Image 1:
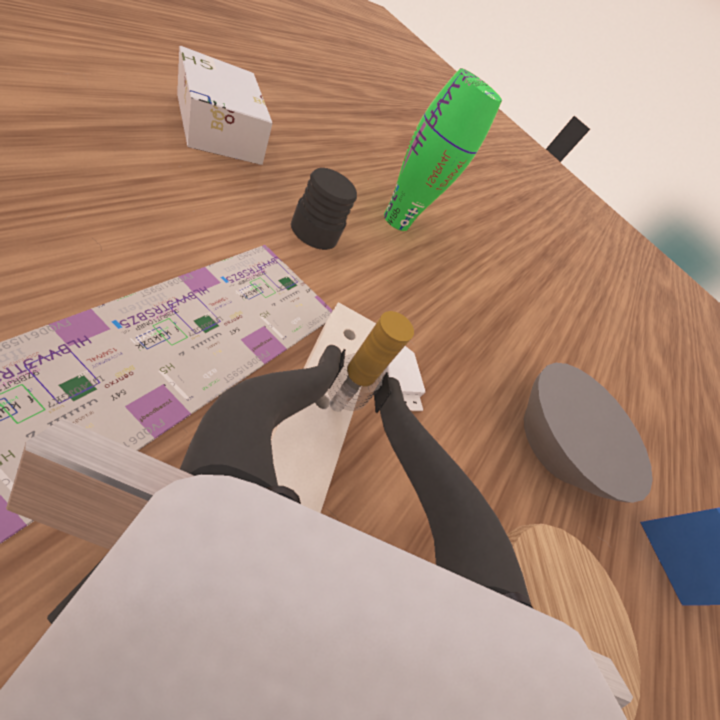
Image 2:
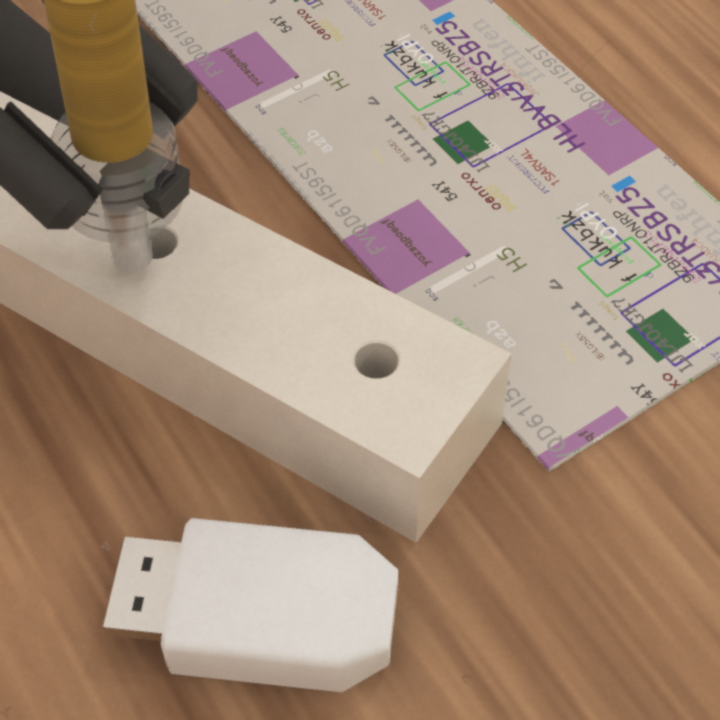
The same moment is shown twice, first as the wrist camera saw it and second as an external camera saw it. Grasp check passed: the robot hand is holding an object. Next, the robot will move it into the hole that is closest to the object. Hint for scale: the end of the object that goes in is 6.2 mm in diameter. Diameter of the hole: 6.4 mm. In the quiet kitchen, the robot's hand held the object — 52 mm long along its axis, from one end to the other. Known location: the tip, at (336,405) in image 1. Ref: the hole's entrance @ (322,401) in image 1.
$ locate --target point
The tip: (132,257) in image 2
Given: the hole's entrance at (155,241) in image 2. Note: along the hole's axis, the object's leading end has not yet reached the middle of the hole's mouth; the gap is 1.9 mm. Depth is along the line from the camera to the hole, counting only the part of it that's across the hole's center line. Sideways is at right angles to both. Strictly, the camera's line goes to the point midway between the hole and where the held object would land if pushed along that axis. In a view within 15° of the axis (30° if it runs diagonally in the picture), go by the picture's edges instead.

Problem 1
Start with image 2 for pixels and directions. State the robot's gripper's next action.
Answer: Shift the object 4 mm right and 4 mm farther from the camera. Then slide it straight in.

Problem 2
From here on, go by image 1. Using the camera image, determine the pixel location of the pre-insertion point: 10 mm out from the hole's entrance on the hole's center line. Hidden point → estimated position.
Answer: (331,390)

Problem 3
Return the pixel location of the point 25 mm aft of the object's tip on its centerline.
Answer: (361,373)

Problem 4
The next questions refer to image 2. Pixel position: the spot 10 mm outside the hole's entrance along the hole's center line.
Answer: (147,198)

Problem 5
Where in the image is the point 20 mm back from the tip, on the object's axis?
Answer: (116,162)

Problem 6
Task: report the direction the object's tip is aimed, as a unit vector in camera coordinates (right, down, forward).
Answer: [-0.02, 0.61, 0.79]

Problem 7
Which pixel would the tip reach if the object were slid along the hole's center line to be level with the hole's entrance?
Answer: (134,265)

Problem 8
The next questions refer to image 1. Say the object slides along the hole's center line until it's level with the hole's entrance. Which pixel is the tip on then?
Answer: (334,407)

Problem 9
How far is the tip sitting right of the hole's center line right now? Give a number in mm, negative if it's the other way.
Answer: 5

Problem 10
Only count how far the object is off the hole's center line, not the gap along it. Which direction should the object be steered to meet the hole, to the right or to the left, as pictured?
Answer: It should be steered to the left.
